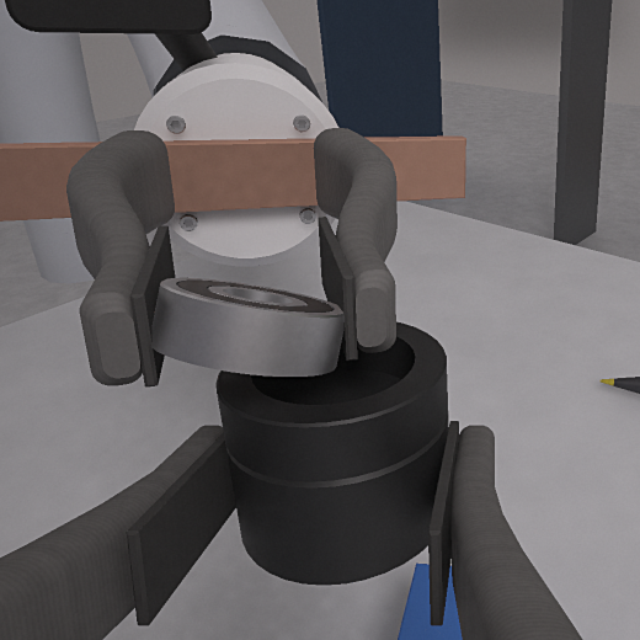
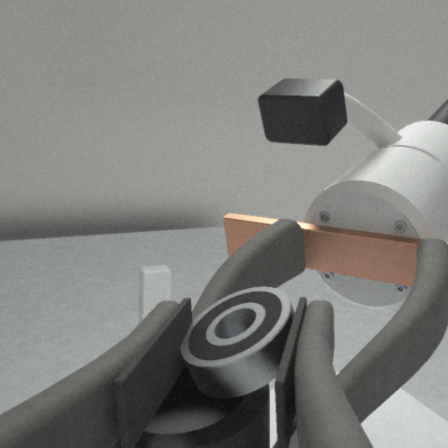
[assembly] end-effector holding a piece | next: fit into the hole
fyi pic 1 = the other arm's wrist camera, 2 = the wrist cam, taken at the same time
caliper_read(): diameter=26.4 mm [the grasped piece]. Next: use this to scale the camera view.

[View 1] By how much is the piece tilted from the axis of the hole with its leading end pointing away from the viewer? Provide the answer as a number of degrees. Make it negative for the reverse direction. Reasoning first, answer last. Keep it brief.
If it were straight, the piece would be seen about 65° from end-on
It's seen about 78° from end-on
Its rear end leans 78 - 65 = 13° away from the viewer, so its leading end points toward the viewer
Final answer: -13
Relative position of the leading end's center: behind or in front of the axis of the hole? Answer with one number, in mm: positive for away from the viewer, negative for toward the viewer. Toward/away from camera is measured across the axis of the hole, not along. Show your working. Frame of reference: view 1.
View 1: leading end at [247, 352], hole at [335, 362]
View 2: leading end at [249, 351], hole at [185, 393]
Let g be the gap along the axis, d the offset away from view 1's camera, and s the offset to the right in view 1
s ≈ -13.0 mm
In view 1 it looks 3.2 mm out along the axis: 0.89 g + 0.45 d + 0.03 s = 3.2
In view 2 it looks 6.6 mm out along the axis: 0.84 g - 0.5 d + 0.2 s = 6.6
Solving: g = 7.2 mm, d = -6.3 mm
Final answer: -6.3
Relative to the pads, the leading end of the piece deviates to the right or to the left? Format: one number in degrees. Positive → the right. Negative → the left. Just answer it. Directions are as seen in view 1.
-15
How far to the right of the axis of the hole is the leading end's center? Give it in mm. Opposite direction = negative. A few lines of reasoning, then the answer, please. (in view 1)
Leading end at [247, 352], hole at [335, 362]
Gap along the axis ≈ 7.2 mm
Pushed straight in, it lands at [253, 394]
Its miss has a component of 85.1 px to the left
Scale that way ≈ 6.57 px/mm
Offset = 85.1 / 6.57 = 13.0 mm
Final answer: -13.0
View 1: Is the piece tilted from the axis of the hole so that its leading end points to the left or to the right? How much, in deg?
Left, 17 degrees
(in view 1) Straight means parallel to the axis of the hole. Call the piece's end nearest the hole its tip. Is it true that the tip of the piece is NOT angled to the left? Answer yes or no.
no
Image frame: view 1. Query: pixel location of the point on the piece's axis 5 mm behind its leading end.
[253, 319]
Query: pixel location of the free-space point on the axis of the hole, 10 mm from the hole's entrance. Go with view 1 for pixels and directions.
[329, 307]
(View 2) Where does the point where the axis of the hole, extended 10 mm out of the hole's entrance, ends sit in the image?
[184, 352]
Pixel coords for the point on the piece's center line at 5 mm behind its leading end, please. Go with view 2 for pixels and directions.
[241, 335]
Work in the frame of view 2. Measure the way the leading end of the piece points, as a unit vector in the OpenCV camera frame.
[0.29, 0.89, 0.36]
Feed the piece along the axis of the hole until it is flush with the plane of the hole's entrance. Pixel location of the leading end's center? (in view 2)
[249, 379]
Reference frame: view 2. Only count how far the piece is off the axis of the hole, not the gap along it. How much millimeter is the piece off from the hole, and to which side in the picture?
14.2 mm to the right
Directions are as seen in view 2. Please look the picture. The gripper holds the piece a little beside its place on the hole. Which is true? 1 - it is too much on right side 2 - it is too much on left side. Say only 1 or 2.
1
